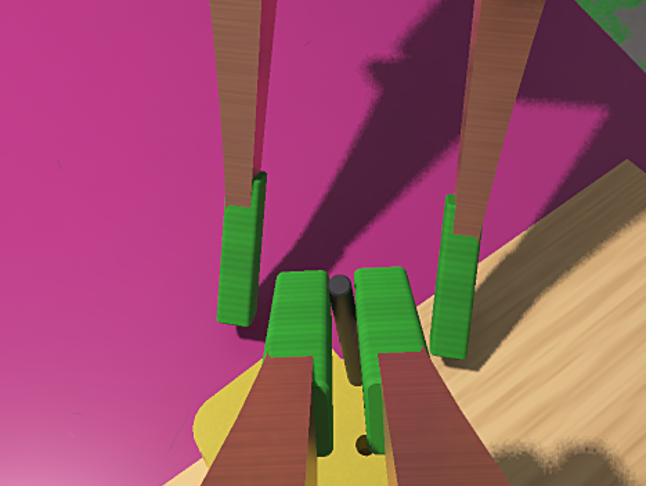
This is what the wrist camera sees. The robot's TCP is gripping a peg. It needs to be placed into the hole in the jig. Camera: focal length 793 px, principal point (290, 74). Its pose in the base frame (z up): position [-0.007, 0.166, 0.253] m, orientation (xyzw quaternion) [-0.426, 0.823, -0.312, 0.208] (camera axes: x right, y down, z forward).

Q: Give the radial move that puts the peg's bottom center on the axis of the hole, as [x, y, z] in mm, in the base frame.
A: [-3.0, 0.4, 0.0]

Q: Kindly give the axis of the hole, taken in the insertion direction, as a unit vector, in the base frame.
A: [0.00, 0.00, -1.00]

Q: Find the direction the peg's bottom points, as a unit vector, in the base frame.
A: [-0.04, -0.06, -1.00]

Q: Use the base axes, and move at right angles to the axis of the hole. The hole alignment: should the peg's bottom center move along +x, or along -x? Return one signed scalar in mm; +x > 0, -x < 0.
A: -3.0

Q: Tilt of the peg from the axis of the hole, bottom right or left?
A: Right

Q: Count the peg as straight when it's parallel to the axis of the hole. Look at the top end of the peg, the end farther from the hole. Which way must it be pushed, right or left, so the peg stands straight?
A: Right

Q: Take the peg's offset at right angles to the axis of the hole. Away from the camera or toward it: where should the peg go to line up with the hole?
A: Toward it

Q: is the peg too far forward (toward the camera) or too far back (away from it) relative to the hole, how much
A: too far back, 2.7 mm

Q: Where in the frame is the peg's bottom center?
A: (357, 377)

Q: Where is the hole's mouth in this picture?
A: (365, 445)

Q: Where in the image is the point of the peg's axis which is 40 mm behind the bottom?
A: (339, 285)

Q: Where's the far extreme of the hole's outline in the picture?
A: (365, 434)

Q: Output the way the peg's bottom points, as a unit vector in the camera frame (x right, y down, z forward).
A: [0.14, 0.68, 0.71]

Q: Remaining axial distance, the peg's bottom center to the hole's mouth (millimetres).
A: 33.3 mm

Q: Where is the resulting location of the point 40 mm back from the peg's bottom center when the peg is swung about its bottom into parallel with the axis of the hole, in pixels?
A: (354, 283)

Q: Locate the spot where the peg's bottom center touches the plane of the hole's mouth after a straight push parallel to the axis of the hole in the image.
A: (359, 433)
